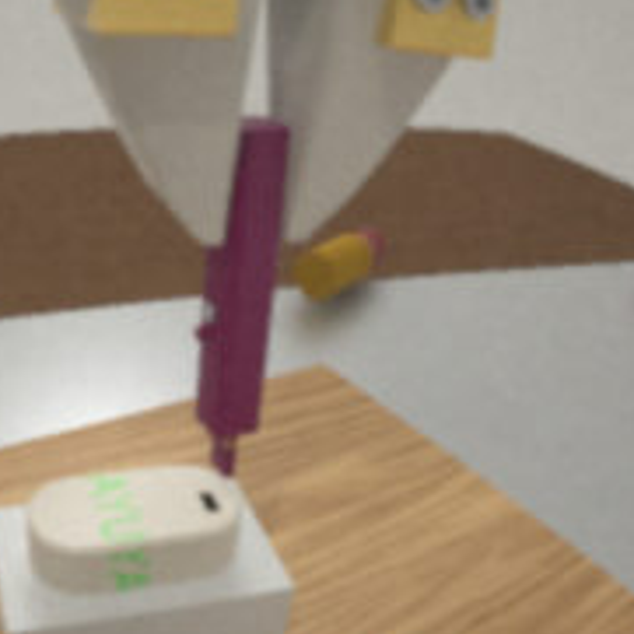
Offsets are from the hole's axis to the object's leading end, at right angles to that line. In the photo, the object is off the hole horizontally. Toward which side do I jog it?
The left side
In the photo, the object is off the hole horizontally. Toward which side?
The right side
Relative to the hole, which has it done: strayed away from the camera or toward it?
toward
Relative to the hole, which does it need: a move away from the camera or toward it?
away
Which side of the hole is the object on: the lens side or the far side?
the lens side
